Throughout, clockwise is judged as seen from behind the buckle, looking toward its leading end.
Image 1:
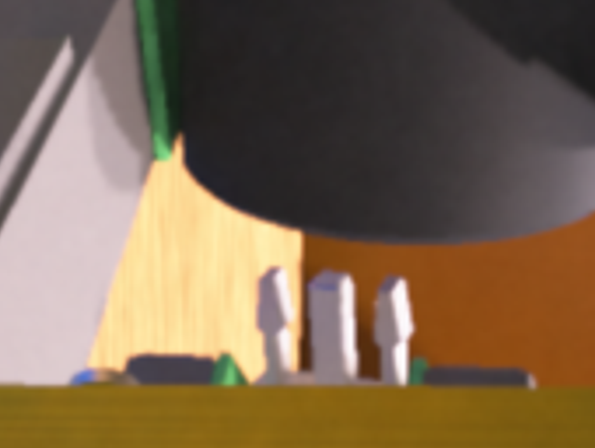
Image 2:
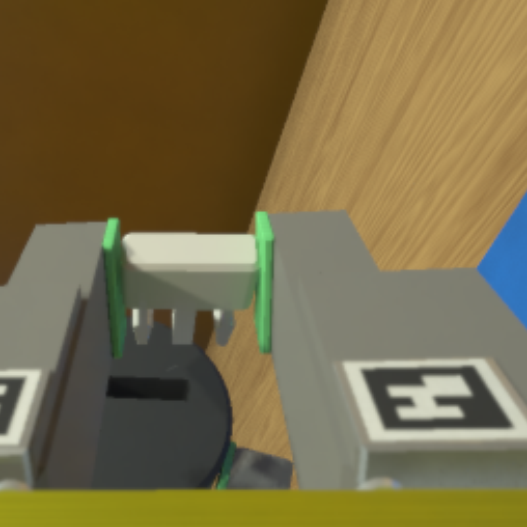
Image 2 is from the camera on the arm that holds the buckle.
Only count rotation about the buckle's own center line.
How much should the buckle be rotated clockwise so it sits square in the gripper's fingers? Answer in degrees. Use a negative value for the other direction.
0
